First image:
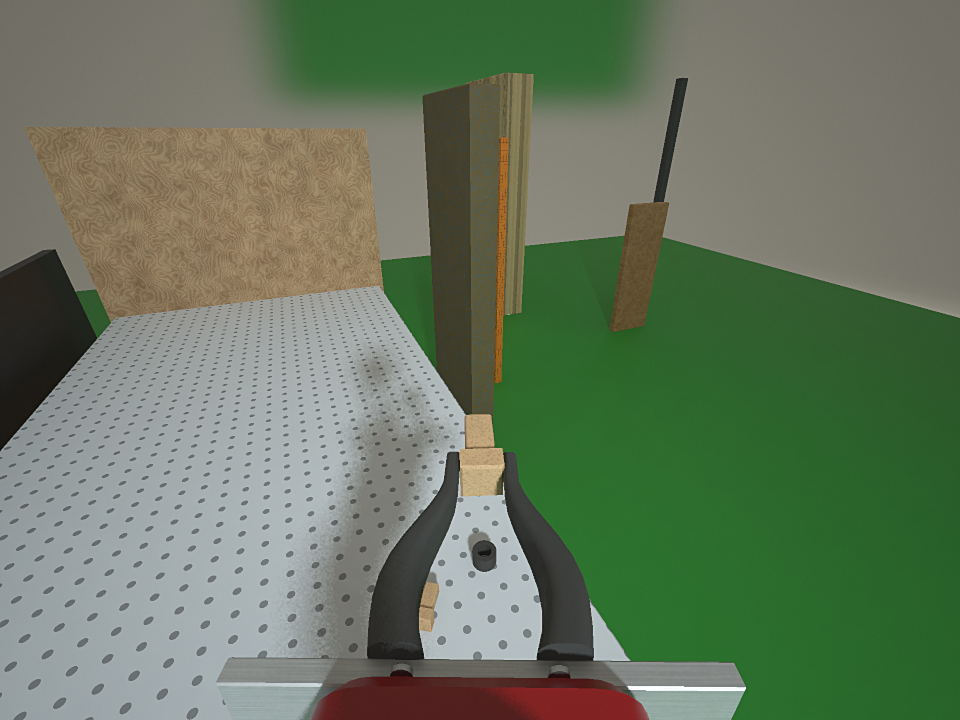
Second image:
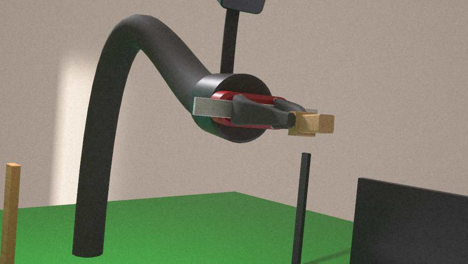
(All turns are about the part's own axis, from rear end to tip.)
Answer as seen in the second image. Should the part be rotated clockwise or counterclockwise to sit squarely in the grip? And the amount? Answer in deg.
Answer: 0°
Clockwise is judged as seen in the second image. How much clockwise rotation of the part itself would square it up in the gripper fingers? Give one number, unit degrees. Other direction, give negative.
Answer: 0
